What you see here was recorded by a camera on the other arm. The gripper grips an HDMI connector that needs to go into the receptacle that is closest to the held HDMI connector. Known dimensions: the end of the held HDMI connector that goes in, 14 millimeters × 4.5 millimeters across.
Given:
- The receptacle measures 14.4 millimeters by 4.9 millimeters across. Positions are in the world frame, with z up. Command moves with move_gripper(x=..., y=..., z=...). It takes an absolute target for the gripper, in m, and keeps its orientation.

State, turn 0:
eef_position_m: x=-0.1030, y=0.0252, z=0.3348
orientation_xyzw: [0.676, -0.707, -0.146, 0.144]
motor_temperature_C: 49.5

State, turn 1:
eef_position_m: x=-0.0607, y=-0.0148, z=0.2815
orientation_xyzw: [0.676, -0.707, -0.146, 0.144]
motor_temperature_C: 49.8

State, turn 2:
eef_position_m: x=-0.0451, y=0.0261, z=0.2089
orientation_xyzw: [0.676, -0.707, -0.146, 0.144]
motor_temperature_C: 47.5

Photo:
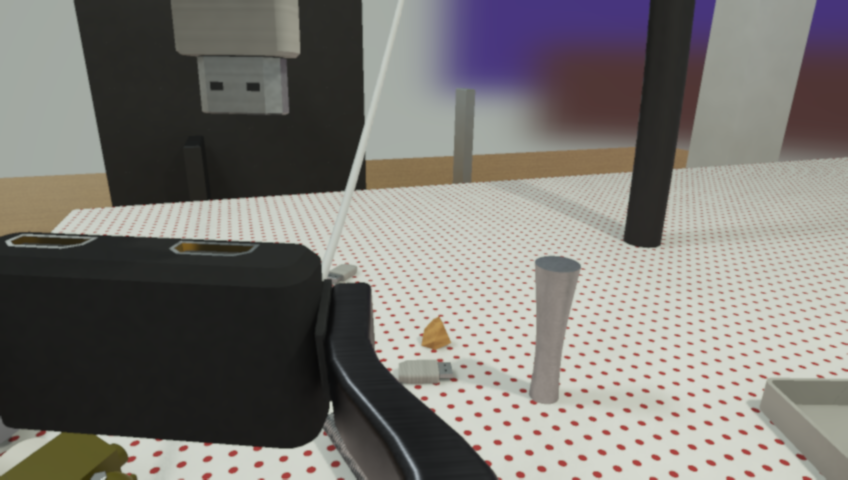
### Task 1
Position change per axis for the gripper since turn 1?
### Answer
x=0.0156, y=0.0409, z=-0.0726
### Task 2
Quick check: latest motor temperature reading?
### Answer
47.5 C
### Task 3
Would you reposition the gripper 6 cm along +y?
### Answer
move_gripper(x=-0.0451, y=0.0861, z=0.2089)
